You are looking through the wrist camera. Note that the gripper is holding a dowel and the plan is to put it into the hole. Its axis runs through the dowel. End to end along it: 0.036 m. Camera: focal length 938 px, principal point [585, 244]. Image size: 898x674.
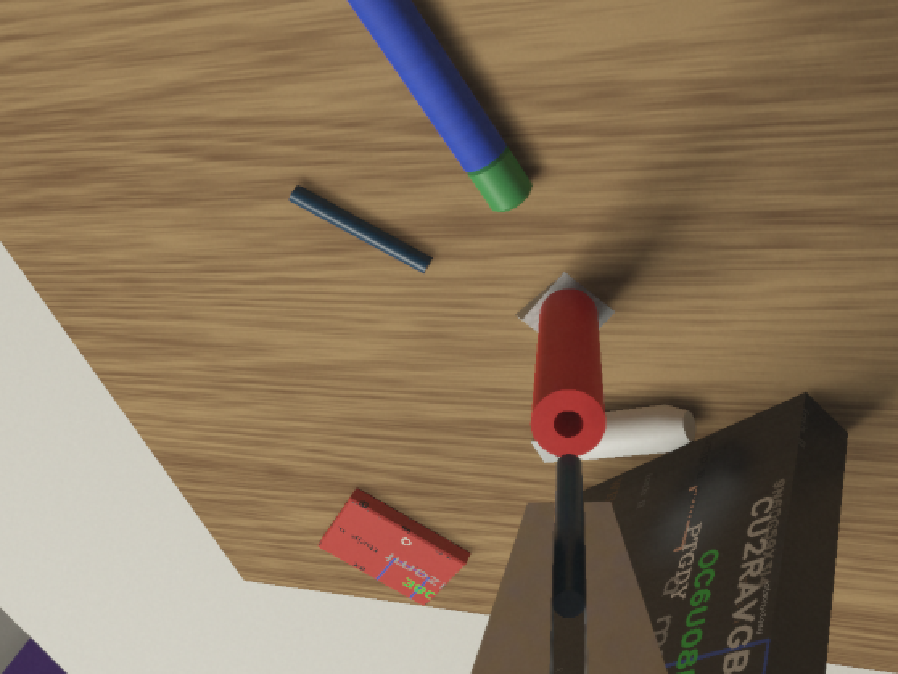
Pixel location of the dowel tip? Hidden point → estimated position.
[569, 465]
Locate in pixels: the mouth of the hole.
[568, 424]
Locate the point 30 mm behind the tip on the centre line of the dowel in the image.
[569, 577]
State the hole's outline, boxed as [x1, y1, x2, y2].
[553, 410, 583, 437]
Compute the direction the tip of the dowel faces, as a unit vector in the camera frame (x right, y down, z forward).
[-0.02, -0.30, 0.95]
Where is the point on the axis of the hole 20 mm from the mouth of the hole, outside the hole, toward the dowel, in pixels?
[568, 485]
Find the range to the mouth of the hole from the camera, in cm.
17.0 cm
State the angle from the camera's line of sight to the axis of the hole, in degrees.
28°
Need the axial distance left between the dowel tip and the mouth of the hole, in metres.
0.0090 m
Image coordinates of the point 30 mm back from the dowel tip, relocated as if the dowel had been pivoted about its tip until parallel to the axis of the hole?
[569, 577]
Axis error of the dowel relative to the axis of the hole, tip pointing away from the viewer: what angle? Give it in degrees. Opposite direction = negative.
0
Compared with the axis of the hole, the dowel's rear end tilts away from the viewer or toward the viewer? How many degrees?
0°
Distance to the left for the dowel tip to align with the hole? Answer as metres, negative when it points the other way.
+0.0001
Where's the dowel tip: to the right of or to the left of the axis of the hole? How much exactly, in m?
right, 0.0001 m
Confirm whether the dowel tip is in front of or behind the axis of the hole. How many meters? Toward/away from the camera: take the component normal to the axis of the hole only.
behind, 0.0029 m
